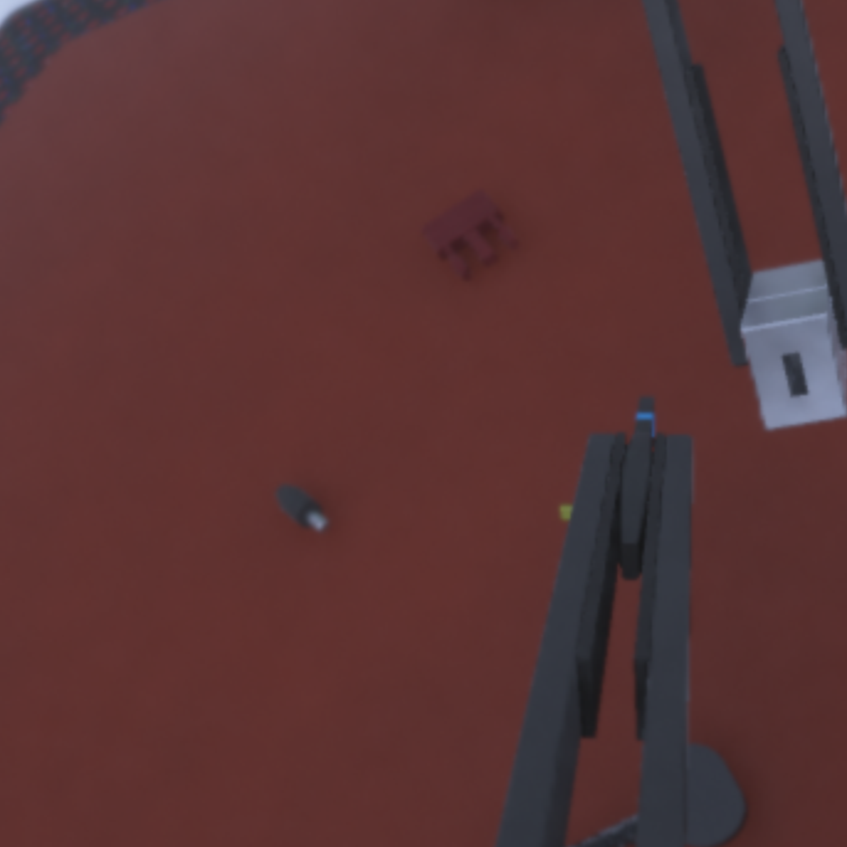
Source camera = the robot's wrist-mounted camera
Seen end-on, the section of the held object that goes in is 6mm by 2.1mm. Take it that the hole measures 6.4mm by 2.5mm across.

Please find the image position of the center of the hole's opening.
(795, 374)
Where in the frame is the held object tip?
(647, 415)
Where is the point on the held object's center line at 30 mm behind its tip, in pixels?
(633, 529)
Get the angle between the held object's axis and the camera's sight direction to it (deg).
26°
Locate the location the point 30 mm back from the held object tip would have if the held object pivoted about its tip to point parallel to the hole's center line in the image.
(599, 535)
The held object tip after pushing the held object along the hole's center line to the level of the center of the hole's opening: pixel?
(647, 414)
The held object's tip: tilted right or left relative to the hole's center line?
left
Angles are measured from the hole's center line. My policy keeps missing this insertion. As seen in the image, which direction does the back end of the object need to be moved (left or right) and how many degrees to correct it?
Left, 7 degrees
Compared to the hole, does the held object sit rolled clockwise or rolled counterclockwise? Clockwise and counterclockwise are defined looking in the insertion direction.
clockwise
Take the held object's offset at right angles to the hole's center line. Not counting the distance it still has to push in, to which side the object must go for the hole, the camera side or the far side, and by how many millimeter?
To the camera side, 11.4 mm.
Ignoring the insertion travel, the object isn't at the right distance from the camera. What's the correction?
Bring it closer to the camera.
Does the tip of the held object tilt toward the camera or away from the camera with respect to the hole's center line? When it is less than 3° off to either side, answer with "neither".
away
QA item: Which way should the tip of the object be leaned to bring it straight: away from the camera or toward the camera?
The tip should be leaned 4° toward the camera.
